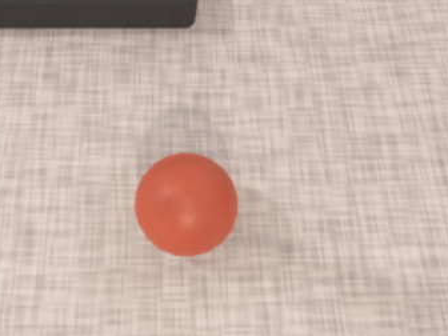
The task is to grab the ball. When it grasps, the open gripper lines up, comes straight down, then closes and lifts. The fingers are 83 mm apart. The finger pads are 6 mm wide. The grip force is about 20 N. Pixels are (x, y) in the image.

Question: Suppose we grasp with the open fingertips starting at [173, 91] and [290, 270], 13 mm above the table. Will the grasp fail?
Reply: Yes
